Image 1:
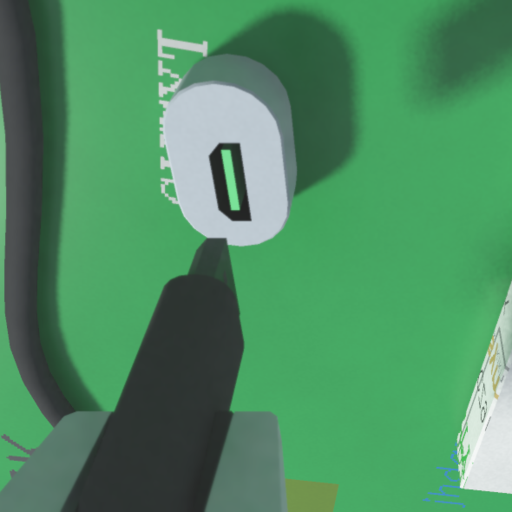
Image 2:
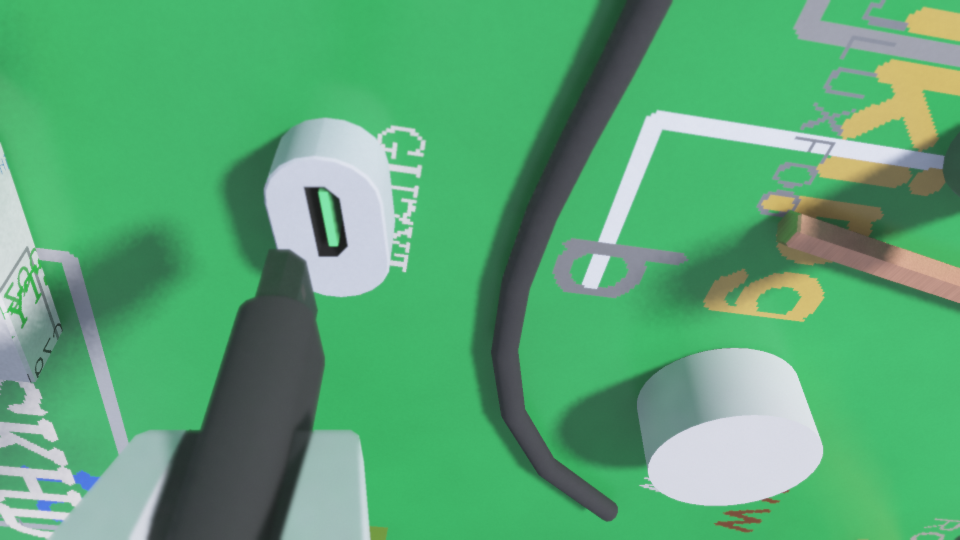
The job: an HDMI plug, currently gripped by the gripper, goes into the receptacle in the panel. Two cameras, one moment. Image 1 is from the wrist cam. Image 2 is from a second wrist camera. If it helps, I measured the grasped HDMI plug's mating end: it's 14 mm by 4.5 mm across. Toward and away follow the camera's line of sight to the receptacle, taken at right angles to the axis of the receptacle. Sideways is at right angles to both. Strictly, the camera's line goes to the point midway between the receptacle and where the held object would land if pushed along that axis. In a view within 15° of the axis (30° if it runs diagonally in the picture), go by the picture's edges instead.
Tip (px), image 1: [218, 276]
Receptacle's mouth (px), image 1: [229, 183]
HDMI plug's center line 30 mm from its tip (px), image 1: [164, 448]
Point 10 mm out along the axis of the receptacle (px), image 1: [217, 219]
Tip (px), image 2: [296, 285]
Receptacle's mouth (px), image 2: [327, 223]
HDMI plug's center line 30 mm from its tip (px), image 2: [246, 485]
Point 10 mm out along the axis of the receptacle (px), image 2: [317, 268]
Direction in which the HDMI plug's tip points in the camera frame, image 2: [0.00, -0.70, 0.71]
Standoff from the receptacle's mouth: 17.8 mm
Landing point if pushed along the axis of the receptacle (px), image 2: [316, 201]
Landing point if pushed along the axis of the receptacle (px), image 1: [239, 206]
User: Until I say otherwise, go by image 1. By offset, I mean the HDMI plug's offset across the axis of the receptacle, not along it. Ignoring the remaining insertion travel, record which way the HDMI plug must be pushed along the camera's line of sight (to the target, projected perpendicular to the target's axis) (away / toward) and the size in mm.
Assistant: Toward, 3.7 mm
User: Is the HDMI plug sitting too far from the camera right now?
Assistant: Yes
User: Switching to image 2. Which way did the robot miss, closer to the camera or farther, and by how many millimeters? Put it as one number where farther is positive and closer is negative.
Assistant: -3.9 mm
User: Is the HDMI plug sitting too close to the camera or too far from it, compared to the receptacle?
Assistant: Too close
